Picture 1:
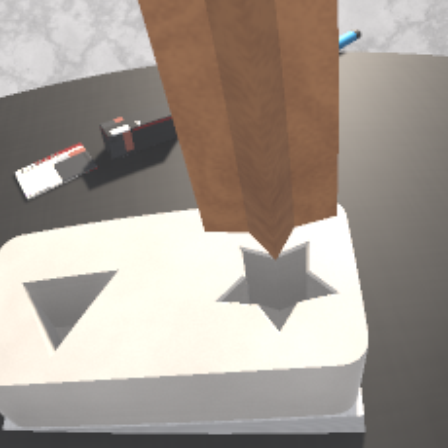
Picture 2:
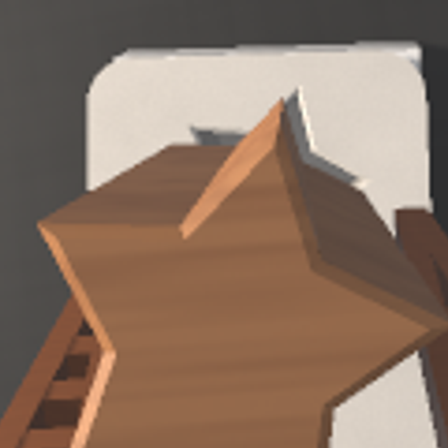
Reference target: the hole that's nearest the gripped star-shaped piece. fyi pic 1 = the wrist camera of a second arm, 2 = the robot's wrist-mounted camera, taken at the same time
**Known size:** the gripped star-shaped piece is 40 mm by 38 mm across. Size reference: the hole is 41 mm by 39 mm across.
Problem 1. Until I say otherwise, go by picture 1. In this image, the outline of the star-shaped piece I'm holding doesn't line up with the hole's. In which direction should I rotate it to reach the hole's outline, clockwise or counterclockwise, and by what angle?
Clockwise, 3°.
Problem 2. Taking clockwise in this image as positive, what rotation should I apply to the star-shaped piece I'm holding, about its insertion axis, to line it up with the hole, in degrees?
+3°
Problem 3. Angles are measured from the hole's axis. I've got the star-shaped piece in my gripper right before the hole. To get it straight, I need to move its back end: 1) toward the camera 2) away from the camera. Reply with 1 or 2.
2
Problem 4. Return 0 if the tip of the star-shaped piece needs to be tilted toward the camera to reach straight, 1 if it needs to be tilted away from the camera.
0
